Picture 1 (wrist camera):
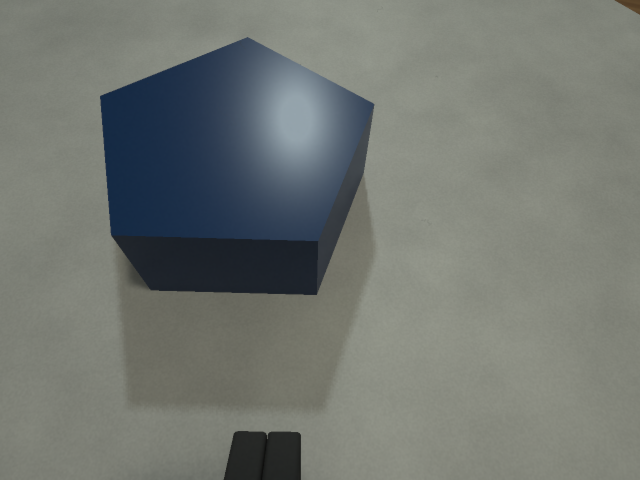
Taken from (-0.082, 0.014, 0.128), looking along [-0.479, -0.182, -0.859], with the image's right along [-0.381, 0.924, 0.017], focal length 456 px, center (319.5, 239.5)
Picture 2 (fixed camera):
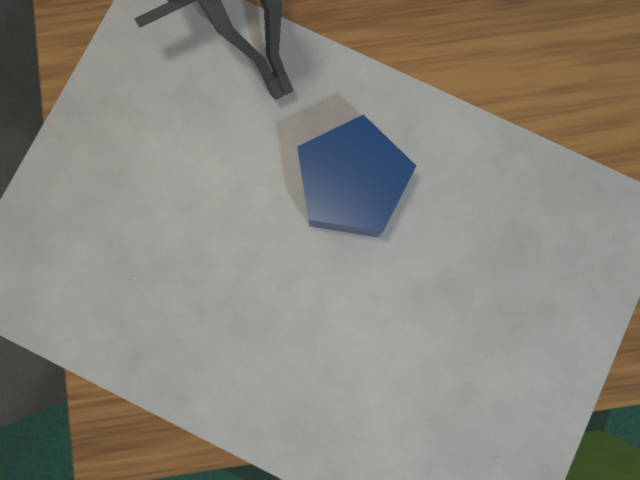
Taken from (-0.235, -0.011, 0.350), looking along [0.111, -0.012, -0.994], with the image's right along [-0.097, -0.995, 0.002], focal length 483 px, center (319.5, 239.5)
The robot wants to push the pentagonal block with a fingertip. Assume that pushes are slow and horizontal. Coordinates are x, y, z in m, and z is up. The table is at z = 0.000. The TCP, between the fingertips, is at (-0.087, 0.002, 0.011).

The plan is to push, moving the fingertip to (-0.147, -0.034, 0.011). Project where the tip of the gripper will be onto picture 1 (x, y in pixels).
(249, 215)

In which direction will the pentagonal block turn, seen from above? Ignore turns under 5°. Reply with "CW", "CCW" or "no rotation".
no rotation
